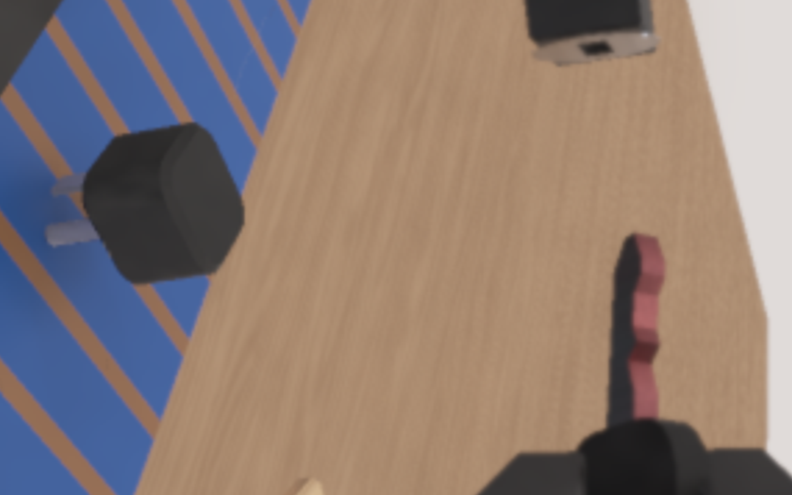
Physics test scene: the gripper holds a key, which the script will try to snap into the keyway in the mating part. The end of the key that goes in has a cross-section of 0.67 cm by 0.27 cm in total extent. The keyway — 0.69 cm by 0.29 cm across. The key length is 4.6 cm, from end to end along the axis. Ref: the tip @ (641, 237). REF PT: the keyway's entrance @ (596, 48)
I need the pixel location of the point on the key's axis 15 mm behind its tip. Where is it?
(634, 380)
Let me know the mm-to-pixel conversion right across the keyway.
10.3
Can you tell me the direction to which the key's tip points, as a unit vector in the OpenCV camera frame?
[0.04, -0.99, 0.16]
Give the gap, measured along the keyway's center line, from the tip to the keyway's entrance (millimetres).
18
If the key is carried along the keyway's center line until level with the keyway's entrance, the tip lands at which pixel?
(620, 56)
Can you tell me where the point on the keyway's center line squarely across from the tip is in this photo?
(618, 236)
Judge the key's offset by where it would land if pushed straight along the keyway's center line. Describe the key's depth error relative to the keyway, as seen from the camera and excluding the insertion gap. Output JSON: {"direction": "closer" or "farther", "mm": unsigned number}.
{"direction": "farther", "mm": 6}
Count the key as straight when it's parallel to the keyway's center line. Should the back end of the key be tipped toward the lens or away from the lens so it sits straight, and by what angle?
Away from the lens, 15°
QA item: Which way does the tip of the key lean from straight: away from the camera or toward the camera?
The tip leans 15° away from the camera.
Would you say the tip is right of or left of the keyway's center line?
Right
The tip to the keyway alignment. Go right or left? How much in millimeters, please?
2 mm left
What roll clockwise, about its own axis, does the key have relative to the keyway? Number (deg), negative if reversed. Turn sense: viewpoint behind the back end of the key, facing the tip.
34
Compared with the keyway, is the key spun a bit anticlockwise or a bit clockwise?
clockwise
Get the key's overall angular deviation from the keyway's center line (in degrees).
17
